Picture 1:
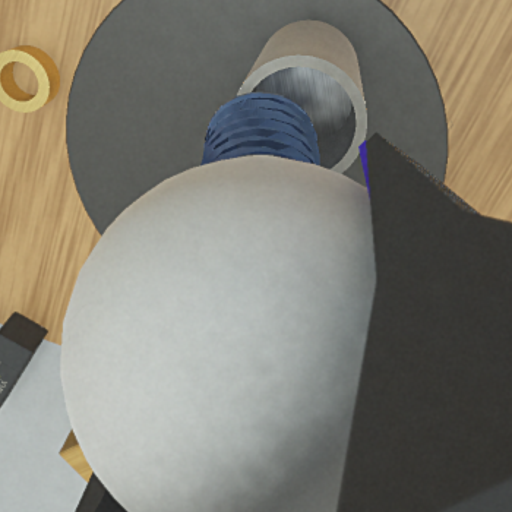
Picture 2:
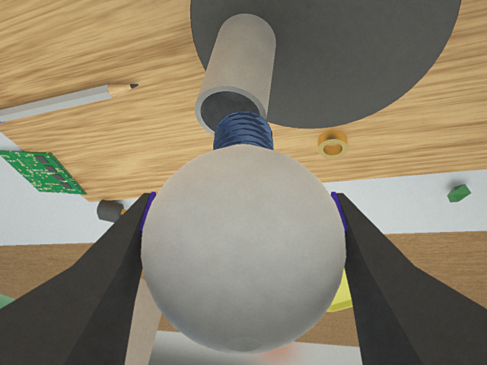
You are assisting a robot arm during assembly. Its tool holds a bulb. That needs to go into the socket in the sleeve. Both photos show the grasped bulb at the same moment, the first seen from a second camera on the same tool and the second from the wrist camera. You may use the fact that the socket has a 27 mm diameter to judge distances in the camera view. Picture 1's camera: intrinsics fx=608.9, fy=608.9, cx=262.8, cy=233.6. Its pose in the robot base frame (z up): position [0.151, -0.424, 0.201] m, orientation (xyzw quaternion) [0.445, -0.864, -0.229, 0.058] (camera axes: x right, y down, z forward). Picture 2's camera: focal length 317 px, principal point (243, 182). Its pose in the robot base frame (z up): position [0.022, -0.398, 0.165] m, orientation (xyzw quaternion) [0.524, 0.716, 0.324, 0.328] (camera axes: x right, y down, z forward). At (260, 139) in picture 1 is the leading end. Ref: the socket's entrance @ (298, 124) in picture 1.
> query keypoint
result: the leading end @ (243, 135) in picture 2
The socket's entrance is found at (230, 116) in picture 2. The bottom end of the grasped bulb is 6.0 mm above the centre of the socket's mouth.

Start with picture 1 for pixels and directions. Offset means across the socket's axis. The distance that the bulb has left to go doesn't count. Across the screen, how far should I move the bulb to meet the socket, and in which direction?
7.6 mm to the right

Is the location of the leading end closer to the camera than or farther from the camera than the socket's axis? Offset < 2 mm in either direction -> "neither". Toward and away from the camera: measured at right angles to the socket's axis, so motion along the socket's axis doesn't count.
Farther

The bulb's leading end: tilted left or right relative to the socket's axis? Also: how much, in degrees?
9° left

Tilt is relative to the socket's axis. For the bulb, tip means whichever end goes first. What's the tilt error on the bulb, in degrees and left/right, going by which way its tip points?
9° left

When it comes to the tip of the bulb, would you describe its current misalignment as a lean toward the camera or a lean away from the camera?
Toward

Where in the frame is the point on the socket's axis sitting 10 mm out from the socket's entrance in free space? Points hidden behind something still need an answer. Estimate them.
(296, 137)

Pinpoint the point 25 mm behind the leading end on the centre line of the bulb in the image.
(260, 206)

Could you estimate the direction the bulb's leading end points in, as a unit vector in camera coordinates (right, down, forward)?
[0.00, -0.66, 0.75]

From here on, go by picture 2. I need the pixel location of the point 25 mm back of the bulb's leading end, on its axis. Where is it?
(243, 170)

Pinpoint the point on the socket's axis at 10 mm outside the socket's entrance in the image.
(226, 132)

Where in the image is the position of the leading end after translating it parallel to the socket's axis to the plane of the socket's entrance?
(245, 125)

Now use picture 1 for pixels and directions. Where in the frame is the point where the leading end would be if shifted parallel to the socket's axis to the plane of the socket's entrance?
(263, 131)
